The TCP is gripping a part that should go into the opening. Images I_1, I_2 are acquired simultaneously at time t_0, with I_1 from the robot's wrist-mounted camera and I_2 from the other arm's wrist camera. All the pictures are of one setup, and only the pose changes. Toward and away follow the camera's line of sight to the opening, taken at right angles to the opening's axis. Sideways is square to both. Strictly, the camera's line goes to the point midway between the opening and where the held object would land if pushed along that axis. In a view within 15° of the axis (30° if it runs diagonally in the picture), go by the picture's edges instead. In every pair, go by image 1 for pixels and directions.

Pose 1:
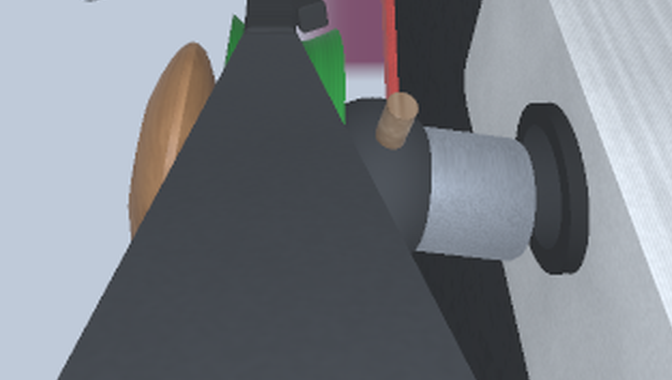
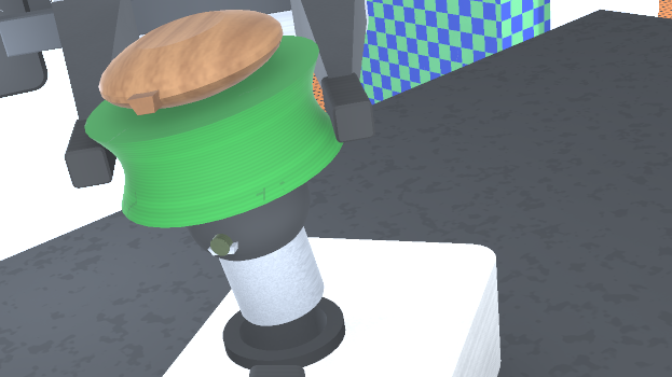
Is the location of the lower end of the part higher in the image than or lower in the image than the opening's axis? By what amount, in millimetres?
lower, 2.1 mm
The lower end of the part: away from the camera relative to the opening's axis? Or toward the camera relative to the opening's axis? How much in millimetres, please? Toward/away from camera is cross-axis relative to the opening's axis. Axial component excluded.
toward, 0.9 mm
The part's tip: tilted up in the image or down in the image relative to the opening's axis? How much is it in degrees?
down, 7 deg
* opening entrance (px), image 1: [539, 185]
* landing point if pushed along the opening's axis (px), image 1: [542, 197]

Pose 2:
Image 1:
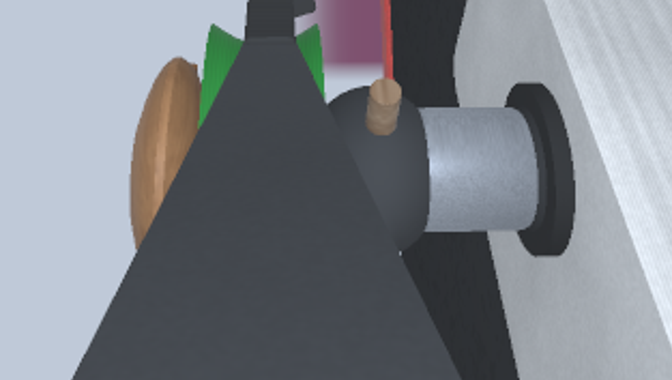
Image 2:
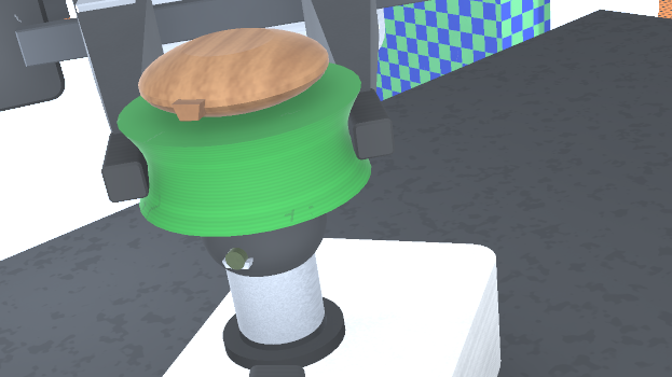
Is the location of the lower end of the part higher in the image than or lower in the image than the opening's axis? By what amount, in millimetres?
0.0 mm
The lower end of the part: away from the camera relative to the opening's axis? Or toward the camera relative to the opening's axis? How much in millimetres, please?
0.0 mm
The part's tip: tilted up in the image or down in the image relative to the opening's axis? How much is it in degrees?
0 deg
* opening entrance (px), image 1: [525, 166]
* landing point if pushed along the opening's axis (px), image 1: [525, 166]

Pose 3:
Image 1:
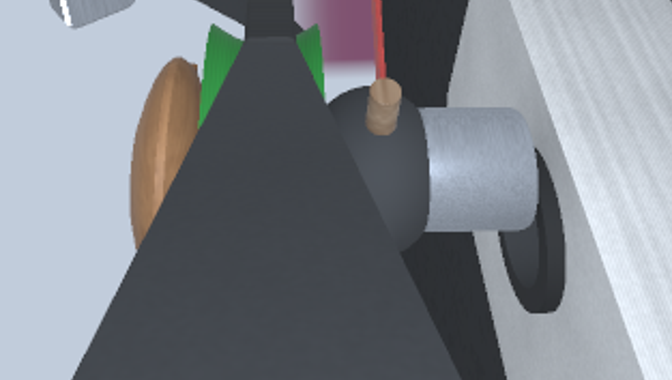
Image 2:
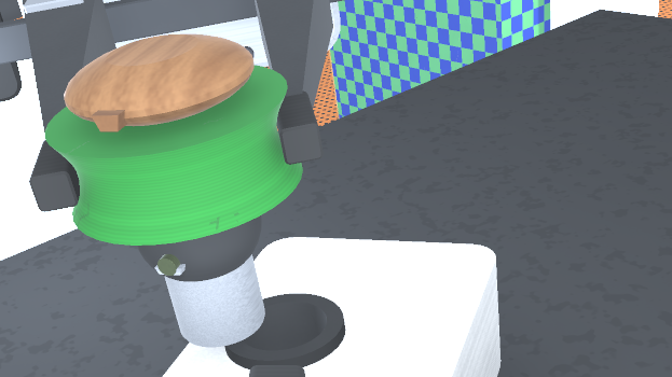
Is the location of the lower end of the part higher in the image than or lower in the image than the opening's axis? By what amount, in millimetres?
higher, 9.5 mm
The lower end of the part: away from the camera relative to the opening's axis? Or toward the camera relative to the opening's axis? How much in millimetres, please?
toward, 10.2 mm
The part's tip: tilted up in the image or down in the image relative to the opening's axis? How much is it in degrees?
down, 2 deg
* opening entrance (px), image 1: [518, 224]
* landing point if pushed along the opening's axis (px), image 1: [528, 166]

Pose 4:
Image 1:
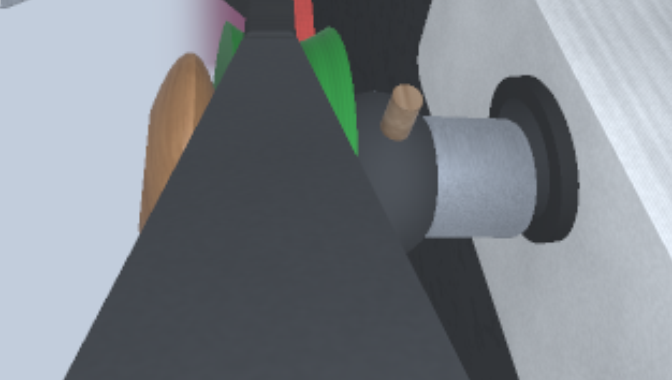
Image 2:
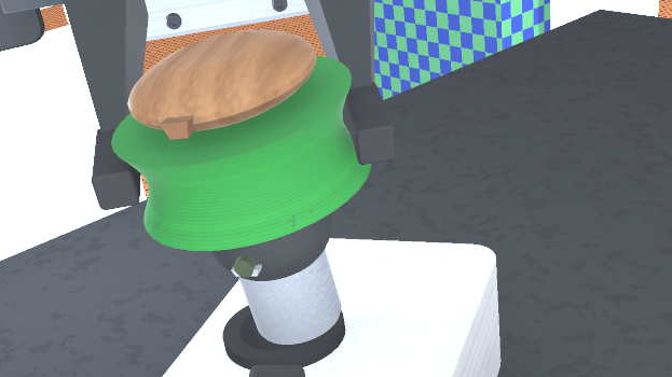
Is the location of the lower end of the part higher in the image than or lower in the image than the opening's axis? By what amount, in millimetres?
lower, 3.1 mm
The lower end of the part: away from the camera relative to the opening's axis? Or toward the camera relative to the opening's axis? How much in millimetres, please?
away, 2.9 mm
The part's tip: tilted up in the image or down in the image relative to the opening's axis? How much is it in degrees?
down, 7 deg
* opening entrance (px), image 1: [521, 157]
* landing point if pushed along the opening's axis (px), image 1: [518, 176]

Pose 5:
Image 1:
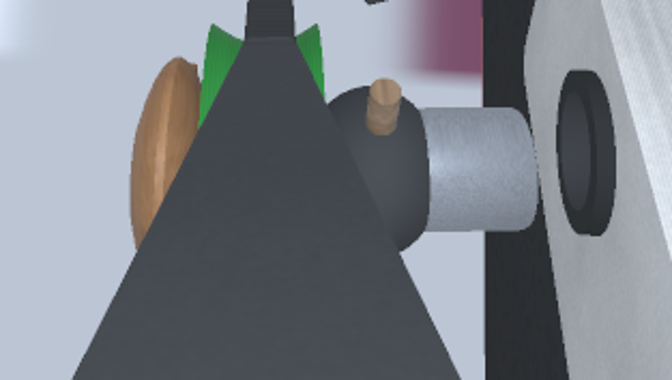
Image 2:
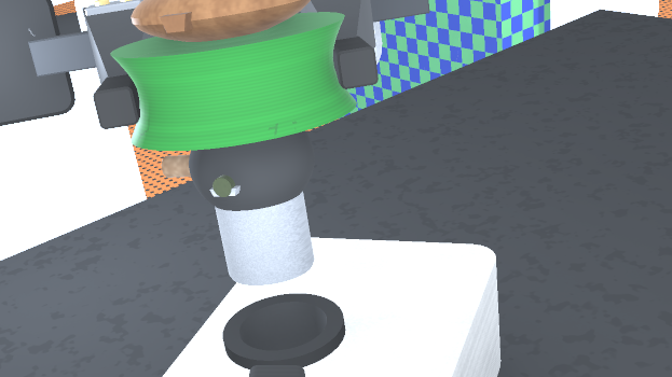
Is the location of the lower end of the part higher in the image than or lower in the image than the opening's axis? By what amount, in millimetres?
lower, 3.6 mm
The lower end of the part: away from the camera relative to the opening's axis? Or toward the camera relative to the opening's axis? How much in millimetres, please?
toward, 6.3 mm
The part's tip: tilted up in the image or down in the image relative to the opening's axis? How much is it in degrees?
up, 4 deg
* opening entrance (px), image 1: [574, 149]
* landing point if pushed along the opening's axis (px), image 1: [584, 171]

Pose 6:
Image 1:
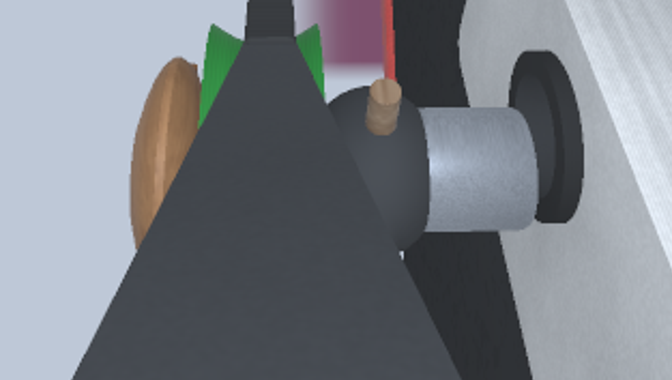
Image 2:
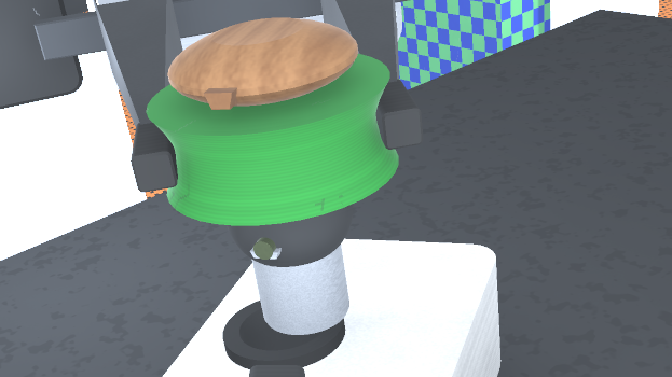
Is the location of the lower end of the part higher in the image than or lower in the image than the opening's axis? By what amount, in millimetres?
lower, 5.4 mm
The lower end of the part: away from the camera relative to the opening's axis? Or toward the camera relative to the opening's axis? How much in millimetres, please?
away, 2.8 mm
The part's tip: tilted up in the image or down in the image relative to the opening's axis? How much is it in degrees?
0 deg
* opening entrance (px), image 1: [533, 134]
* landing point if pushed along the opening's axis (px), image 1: [531, 166]
